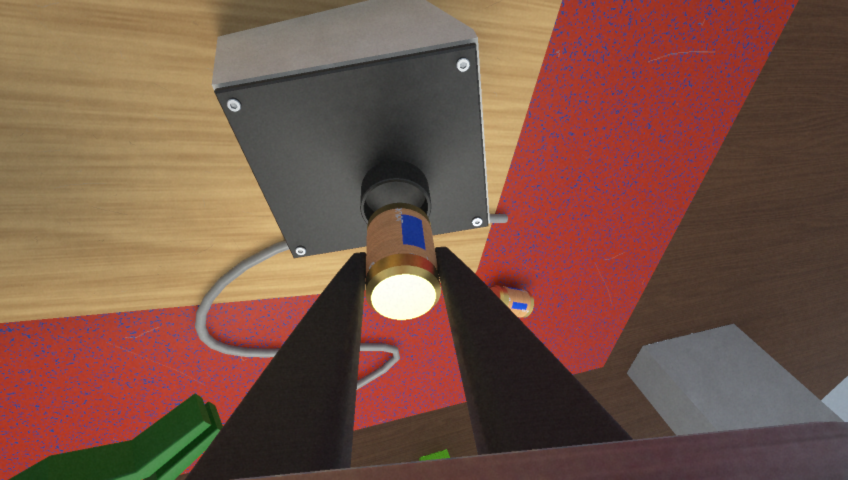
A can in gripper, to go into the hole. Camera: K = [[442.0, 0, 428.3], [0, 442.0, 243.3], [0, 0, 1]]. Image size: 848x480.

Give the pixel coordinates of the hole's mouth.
[396, 208]

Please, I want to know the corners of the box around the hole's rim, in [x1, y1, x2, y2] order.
[363, 181, 428, 233]

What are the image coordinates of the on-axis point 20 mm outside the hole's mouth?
[397, 240]

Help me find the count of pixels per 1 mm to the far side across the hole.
2.0

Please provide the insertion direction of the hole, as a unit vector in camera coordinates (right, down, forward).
[-0.09, -0.66, 0.75]

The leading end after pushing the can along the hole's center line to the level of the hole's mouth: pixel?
[398, 210]

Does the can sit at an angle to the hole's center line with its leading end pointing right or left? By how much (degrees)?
0°

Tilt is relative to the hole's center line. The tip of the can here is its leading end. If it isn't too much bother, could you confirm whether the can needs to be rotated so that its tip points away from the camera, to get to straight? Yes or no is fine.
No

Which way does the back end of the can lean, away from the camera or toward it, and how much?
Toward the camera, 2 degrees.

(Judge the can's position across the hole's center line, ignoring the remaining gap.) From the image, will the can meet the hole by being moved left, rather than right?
Yes

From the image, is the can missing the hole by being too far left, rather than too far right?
No
